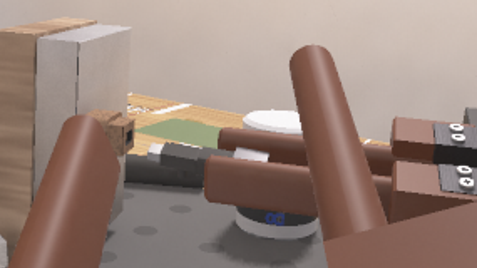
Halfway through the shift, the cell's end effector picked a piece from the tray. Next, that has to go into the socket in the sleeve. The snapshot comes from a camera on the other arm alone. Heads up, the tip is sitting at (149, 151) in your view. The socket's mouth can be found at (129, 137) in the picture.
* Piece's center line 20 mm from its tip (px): (198, 160)
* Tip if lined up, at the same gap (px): (150, 139)
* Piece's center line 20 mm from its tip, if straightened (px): (198, 157)
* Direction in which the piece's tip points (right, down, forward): [-0.97, -0.16, 0.17]

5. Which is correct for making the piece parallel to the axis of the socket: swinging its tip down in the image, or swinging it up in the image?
Down

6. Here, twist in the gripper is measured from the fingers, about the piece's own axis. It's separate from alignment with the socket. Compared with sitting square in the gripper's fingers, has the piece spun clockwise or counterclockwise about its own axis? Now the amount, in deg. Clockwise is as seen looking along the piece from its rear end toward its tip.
Hard to tell from this view: probably between 2 degrees clockwise and 51 degrees counterclockwise. A closer look or another angle would help.
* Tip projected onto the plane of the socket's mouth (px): (128, 148)

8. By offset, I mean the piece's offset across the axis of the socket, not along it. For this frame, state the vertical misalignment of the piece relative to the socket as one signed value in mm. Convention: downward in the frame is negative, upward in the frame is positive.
-4 mm

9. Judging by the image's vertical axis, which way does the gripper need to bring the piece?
Up

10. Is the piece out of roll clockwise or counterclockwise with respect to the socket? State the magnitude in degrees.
Can't tell exactly from this view: somewhere between 1 degree counterclockwise and 54 degrees counterclockwise. I'd look again from closer, or from another side.
